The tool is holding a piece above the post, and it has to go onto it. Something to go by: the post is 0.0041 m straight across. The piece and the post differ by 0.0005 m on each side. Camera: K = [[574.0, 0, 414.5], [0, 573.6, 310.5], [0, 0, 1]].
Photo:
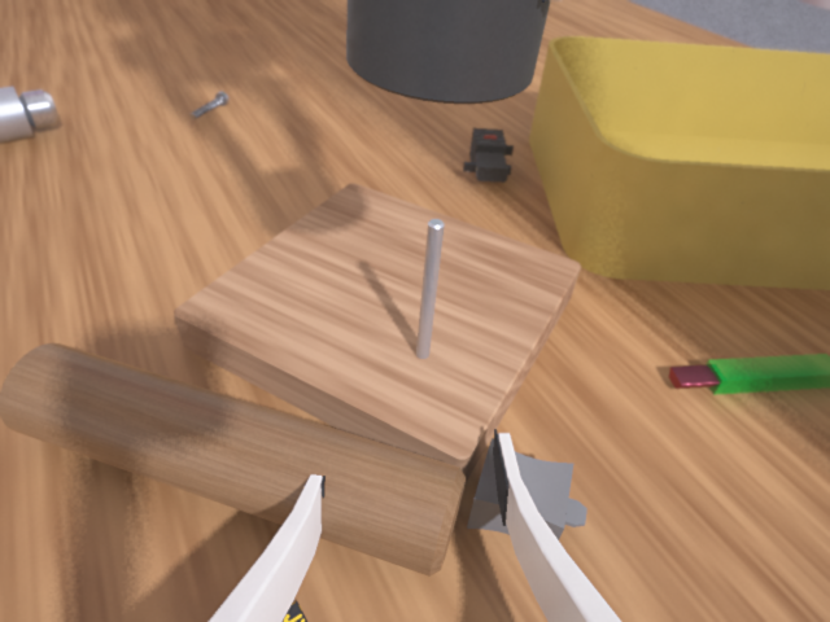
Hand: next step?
Move the piece 2.6 mm right. Then slide it straight on.
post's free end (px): (436, 222)
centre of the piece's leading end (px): (439, 67)
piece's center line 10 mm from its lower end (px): (446, 13)
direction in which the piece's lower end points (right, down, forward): [-0.09, 0.74, 0.67]
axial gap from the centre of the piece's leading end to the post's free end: 36.8 mm
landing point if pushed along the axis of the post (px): (426, 221)
